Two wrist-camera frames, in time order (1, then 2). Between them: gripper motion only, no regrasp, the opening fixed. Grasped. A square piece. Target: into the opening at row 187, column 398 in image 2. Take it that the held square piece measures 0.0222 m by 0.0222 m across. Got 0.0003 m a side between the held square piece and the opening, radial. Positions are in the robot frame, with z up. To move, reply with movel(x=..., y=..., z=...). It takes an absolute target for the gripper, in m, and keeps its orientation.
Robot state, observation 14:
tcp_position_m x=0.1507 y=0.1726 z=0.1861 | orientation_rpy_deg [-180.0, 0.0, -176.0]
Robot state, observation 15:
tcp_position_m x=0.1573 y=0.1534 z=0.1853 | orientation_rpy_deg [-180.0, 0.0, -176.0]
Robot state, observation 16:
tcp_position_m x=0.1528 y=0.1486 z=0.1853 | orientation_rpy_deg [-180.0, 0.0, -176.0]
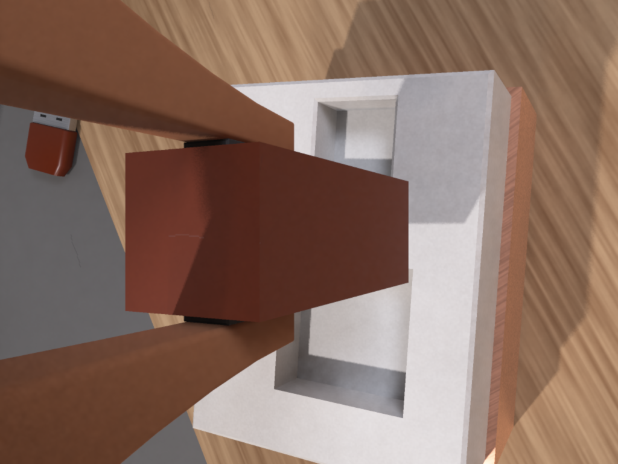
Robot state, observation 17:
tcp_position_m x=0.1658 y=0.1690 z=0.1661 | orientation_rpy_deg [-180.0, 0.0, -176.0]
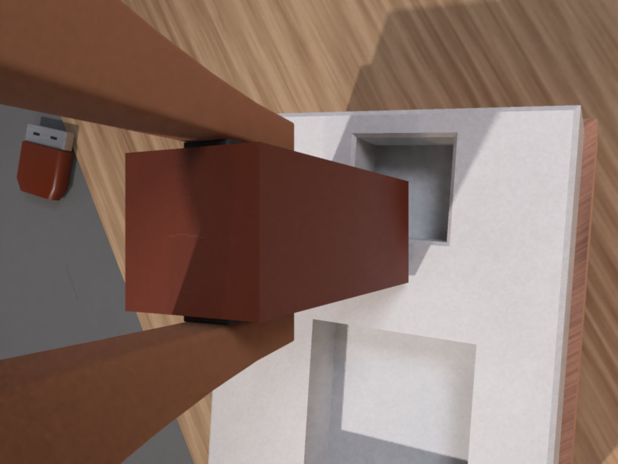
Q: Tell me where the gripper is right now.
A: x=0.1658 y=0.1690 z=0.1661

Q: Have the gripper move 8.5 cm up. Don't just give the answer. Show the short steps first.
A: Now at x=0.1658 y=0.1690 z=0.1661
Move by x=0.0000 y=0.0000 z=0.0850
x: 0.1658 + 0.0000 = 0.1658
y: 0.1690 + 0.0000 = 0.1690
z: 0.1661 + 0.0850 = 0.2511
Answer: movel(x=0.1658, y=0.1690, z=0.2511)

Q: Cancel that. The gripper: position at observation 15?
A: x=0.1573 y=0.1534 z=0.1853
